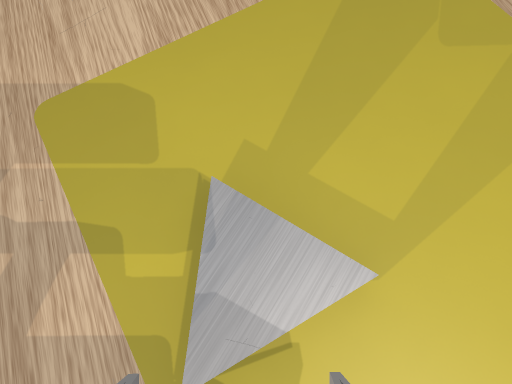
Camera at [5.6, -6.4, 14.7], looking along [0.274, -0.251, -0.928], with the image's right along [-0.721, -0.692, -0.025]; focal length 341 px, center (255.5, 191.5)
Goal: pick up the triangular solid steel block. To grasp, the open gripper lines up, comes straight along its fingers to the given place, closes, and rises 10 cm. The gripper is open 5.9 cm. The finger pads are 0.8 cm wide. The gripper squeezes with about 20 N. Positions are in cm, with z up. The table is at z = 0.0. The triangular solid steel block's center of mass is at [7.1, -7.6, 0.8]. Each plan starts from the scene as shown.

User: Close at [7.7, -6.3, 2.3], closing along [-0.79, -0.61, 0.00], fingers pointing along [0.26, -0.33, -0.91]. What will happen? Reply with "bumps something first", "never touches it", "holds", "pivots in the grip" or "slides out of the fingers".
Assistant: never touches it

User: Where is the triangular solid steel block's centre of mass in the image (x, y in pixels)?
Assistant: [257, 277]

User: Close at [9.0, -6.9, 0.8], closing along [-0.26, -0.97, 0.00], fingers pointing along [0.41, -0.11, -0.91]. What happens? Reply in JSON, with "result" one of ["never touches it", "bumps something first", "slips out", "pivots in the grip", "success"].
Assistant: {"result": "bumps something first"}
